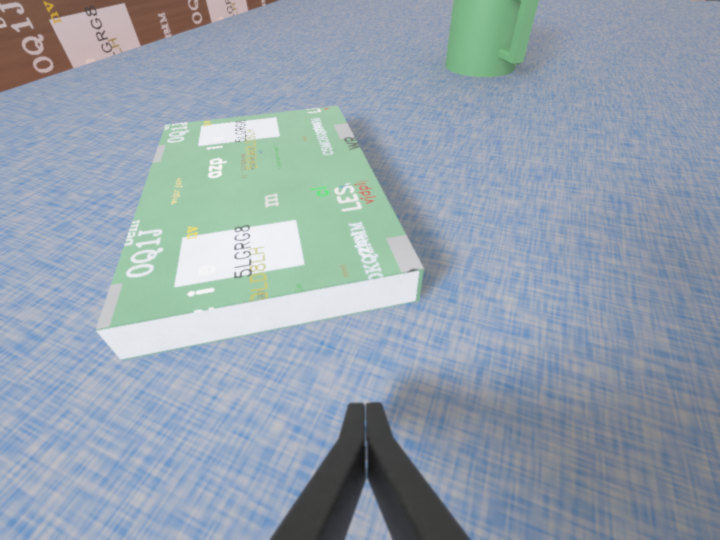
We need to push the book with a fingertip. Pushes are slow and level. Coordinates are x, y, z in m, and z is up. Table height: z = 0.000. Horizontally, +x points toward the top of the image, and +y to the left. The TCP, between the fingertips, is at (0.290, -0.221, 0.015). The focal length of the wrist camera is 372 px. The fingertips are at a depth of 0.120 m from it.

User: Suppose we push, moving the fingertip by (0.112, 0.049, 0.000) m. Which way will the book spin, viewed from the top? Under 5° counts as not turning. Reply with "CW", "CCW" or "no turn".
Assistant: no turn

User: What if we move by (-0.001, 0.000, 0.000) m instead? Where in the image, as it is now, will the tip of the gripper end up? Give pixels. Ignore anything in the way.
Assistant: (365, 425)
